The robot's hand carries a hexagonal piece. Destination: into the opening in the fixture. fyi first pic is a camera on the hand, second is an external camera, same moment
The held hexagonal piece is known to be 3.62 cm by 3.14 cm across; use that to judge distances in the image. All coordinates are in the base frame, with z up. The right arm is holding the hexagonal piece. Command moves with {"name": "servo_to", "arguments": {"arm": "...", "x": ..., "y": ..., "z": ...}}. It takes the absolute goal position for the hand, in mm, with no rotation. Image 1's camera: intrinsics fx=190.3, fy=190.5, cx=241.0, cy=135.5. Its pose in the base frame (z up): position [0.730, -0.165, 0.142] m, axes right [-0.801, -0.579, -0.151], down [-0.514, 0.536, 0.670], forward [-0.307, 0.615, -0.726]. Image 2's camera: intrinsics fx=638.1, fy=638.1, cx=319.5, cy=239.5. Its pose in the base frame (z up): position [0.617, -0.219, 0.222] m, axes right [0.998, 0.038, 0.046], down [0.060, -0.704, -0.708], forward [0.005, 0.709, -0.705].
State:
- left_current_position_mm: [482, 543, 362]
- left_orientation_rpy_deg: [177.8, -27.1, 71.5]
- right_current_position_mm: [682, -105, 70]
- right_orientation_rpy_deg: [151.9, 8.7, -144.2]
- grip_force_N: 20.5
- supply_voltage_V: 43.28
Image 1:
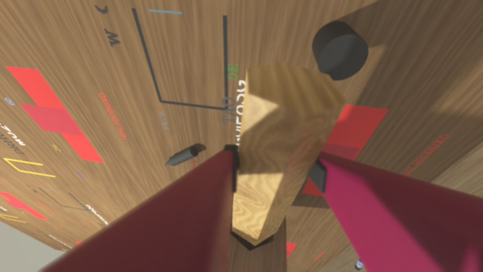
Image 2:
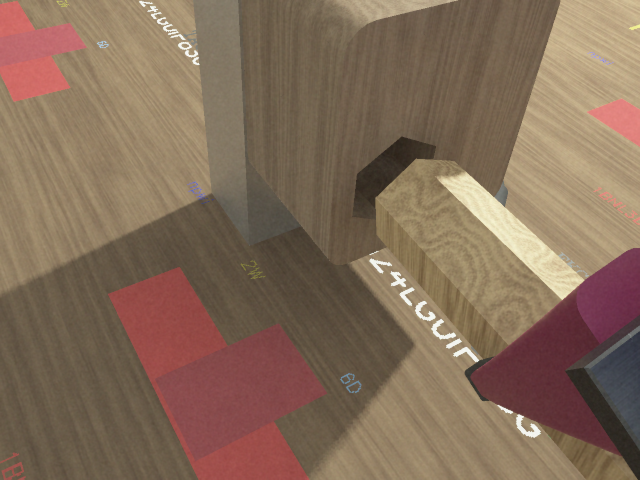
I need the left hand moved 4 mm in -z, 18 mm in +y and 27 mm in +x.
{"name": "servo_to", "arguments": {"arm": "left", "x": 509, "y": 561, "z": 358}}
